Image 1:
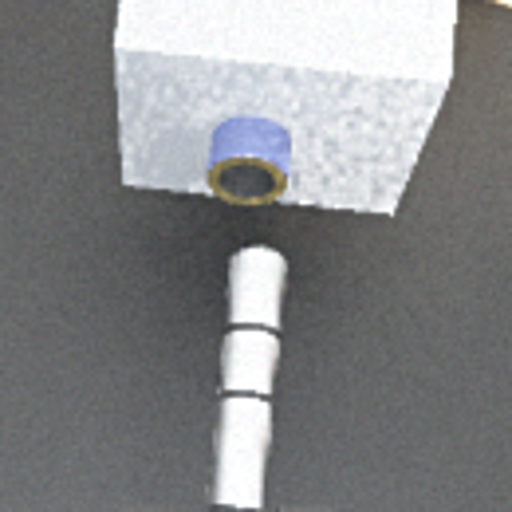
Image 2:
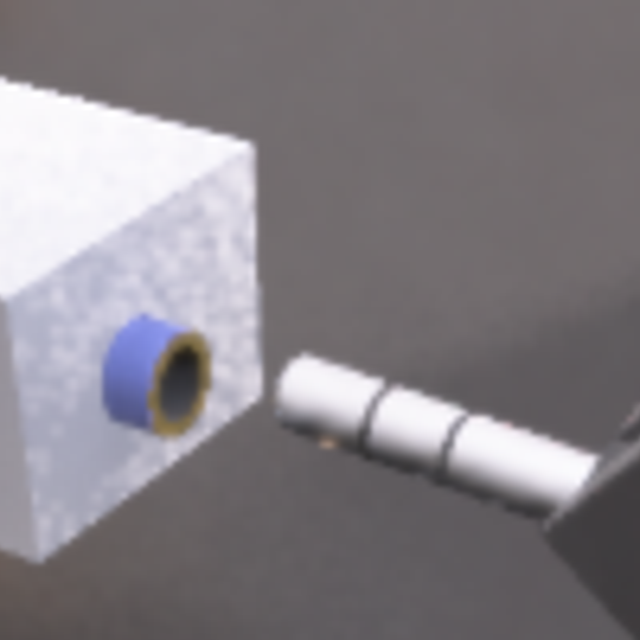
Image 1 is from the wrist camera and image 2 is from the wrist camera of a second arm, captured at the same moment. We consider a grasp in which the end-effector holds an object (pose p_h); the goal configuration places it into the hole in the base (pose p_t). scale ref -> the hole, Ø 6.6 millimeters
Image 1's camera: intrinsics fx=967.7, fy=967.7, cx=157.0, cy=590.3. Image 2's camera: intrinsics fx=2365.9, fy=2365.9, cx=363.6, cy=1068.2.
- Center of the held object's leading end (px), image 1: (259, 255)
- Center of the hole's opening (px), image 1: (246, 181)
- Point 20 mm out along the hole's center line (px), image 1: (228, 345)
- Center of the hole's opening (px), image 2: (180, 384)
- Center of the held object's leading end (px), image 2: (287, 389)
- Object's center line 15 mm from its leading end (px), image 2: (440, 444)
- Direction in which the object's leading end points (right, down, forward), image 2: [-0.85, -0.40, 0.34]
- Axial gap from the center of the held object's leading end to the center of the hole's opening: 9.6 mm
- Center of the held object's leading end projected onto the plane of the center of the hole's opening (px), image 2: (195, 361)
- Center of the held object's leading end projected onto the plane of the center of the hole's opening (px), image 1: (267, 177)
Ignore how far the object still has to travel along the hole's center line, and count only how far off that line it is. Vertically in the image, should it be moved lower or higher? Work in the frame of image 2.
Lower
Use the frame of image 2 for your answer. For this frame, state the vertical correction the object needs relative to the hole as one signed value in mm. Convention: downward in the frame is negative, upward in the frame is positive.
-2.2 mm
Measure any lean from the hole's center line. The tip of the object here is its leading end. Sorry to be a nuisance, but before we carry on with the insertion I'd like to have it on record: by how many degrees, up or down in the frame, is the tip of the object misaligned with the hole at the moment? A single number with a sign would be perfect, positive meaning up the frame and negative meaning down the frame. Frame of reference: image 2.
+2.4°
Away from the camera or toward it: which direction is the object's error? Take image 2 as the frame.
Away from the camera.
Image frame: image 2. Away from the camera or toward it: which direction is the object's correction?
Toward the camera.
